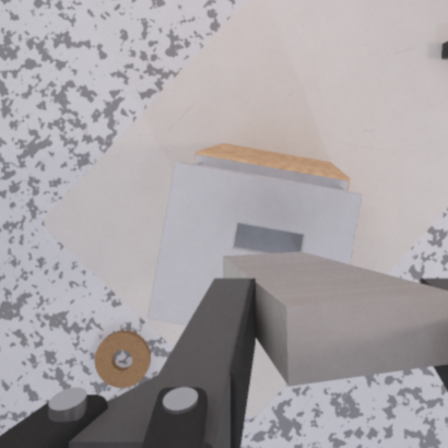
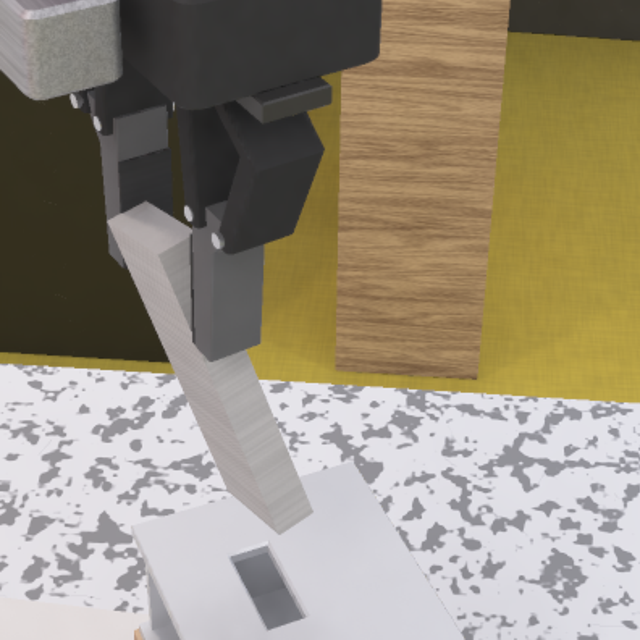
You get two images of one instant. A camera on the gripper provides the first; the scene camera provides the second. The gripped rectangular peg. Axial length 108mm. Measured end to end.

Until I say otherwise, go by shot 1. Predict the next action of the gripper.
Tilt the gripped rectangular peg's rear end 12.6° left and 14.8° to the far side, pivoting on its tip. Turn it 10.0° clockwise, as seen from its rear end. Shift the gripped rectangular peg 1 mm to the near side. Then push it straight in.
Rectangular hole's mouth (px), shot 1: (268, 241)
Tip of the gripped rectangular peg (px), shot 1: (263, 269)
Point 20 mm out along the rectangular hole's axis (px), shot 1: (266, 253)
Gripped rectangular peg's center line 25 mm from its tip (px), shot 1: (277, 277)
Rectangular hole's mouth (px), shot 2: (267, 584)
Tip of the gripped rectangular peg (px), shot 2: (269, 501)
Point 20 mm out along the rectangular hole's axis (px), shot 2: (267, 542)
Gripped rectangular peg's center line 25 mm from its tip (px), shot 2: (244, 443)
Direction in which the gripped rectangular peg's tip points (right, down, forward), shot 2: [0.25, 0.83, 0.51]
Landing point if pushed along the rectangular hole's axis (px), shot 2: (270, 583)
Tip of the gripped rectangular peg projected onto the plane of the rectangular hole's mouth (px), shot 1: (267, 244)
